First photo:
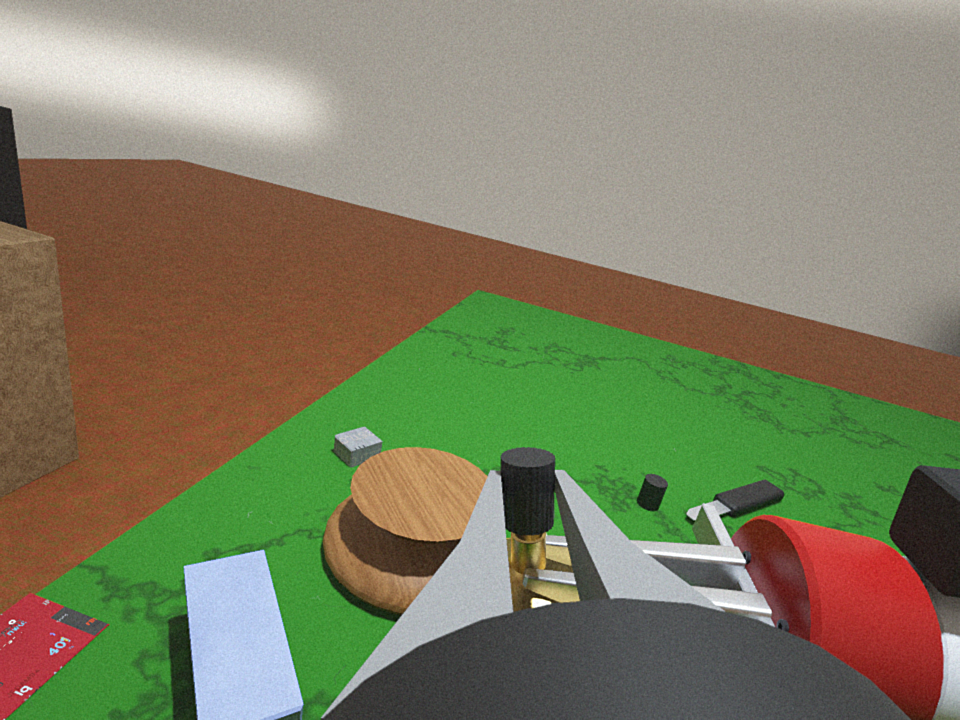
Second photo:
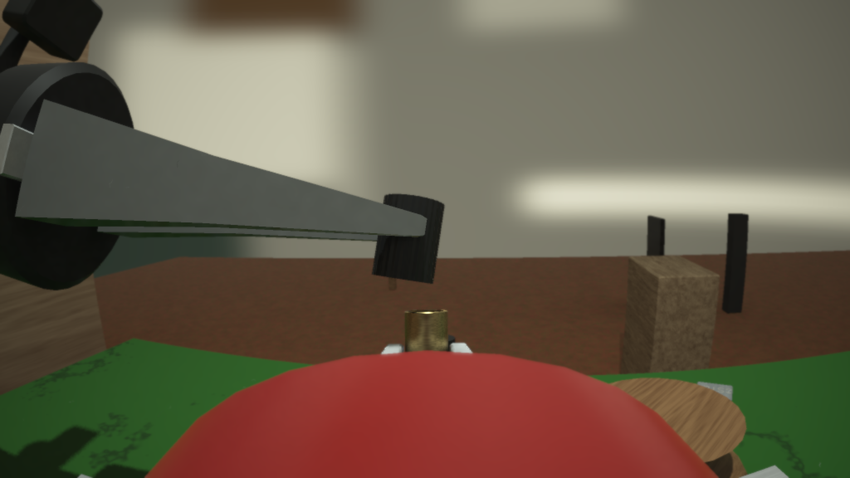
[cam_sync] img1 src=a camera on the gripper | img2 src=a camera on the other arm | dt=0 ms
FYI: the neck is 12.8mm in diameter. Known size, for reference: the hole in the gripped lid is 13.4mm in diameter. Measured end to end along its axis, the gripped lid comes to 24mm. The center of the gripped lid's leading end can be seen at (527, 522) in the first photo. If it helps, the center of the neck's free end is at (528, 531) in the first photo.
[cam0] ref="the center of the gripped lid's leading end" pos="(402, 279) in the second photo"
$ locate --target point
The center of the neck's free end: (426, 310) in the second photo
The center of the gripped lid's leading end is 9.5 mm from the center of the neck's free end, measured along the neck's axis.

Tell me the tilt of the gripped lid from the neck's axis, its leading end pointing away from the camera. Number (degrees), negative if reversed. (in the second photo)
1

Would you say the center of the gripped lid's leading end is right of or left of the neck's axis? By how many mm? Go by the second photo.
Left, 7.0 mm

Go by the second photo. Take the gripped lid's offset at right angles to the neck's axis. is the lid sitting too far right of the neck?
no

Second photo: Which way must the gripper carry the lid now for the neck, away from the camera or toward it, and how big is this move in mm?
Toward the camera, 0.6 mm.

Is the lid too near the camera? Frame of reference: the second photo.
No
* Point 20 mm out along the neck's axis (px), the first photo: (528, 484)
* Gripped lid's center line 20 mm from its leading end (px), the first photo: (527, 467)
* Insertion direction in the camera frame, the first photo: [0.03, 0.94, 0.35]
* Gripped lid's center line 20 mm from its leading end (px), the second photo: (412, 213)
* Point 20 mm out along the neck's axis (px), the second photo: (425, 243)
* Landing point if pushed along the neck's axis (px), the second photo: (402, 311)
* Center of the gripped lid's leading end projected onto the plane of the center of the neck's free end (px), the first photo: (527, 544)
